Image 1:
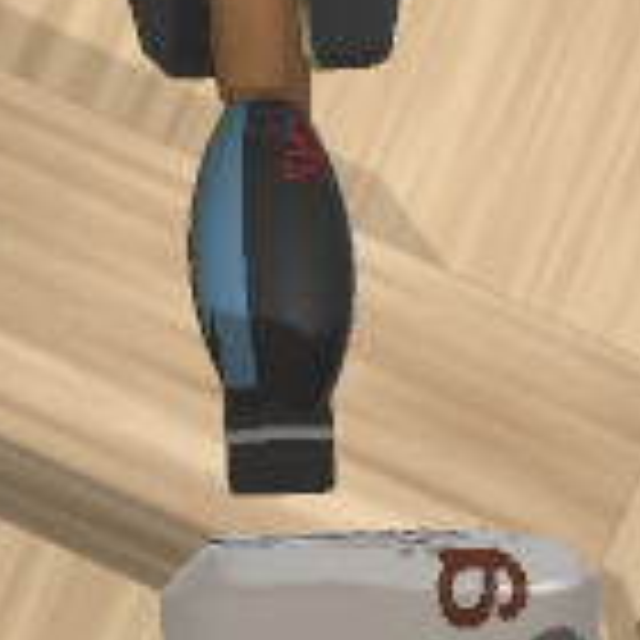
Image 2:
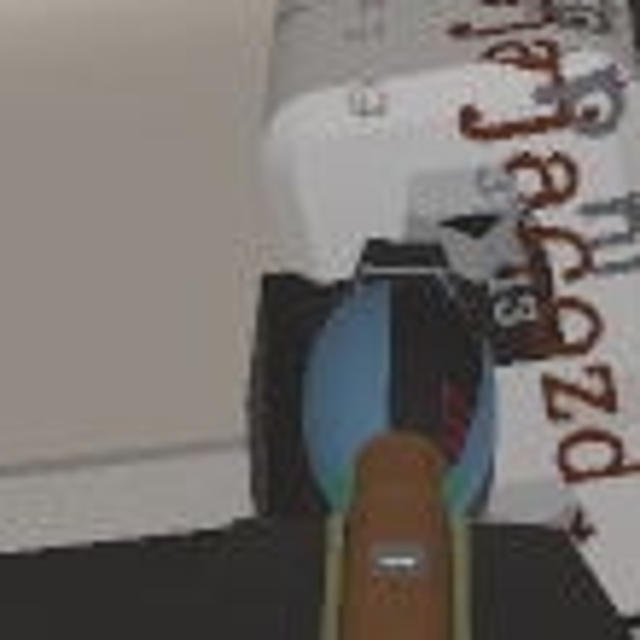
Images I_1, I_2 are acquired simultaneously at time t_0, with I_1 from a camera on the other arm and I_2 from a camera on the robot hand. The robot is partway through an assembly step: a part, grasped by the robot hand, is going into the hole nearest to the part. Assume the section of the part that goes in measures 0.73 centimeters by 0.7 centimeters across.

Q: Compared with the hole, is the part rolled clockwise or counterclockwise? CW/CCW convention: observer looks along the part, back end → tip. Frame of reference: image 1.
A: Clockwise

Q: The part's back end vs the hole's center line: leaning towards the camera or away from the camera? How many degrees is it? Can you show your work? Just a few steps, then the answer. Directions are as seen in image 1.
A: If it were straight, the part would be seen about 90° from end-on
It's seen about 92° from end-on
Its back end leans 92 - 90 = 2° away from the camera, so its tip points towards the camera
Answer: 2° away

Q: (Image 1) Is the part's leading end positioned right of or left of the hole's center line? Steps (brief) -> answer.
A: Tip at [285, 493], hole at [349, 533]
Gap along the axis ≈ 2.9 mm
Pushed straight in, it lands at [287, 536]
Its miss has a component of 61.6 px left
Scale that way ≈ 14.69 px/mm
Offset = 61.6 / 14.69 = 4.2 mm
Answer: Left

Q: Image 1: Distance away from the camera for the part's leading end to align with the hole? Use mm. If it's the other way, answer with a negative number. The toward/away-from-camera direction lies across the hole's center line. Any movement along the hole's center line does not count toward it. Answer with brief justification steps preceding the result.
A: Image 1: tip at [285, 493], hole at [349, 533]
Image 2: tip at [403, 283], hole at [468, 222]
Let g be the gap along the axis, d the offset away from image 1's camera, and s the offset to the right in image 1
s ≈ -4.2 mm
In image 1 it looks 2.9 mm out along the axis: 1.0 g + 0.02 d = 2.9
In image 2 it looks 3.5 mm out along the axis: 0.52 g - 0.85 d - 0.09 s = 3.5
Solving: g = 2.9 mm, d = -1.9 mm
Answer: +1.9
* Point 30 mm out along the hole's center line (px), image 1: [329, 79]
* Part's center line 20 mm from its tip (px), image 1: [270, 188]
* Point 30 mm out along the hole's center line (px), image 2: [481, 543]
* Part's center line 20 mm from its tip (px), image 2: [399, 481]
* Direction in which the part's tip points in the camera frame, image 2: [-0.01, -0.58, 0.81]
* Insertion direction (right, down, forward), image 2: [-0.02, -0.61, 0.79]
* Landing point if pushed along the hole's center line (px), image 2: [403, 257]

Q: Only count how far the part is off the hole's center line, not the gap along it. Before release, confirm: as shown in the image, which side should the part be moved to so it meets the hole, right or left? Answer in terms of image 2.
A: Right

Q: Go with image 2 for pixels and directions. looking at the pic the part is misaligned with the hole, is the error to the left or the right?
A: to the left
